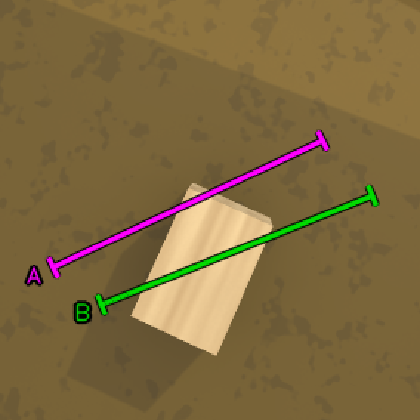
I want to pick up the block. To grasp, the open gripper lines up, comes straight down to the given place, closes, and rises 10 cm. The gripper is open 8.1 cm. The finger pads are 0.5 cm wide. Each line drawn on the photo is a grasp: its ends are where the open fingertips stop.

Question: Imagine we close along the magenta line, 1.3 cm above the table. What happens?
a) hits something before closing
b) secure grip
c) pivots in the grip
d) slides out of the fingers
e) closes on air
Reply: d
